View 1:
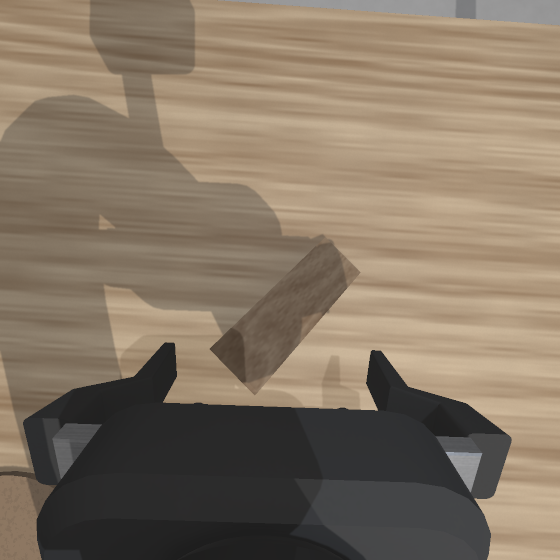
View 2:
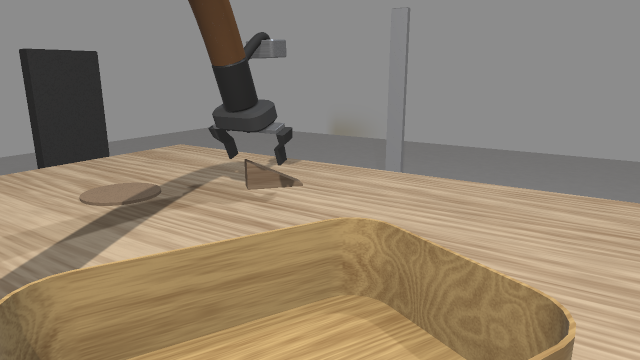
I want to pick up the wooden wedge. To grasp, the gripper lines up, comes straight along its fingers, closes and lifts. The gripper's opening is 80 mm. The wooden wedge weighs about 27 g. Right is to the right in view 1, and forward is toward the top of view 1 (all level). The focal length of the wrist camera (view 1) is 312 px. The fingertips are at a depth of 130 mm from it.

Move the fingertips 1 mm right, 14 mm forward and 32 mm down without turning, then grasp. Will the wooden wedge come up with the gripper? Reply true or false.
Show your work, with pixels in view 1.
Open fingertips: (197, 321) and (351, 327)
Their height above the table: 10 mm
Way in: clear.
The fingers overlap it by 33 mm from their tips.
Width at the pads: 51 mm
Once gripped, the pads press on it head-on.
Weight: about 27 g
Center of mass: (278, 320)
The pads can hold that.
Answer: true
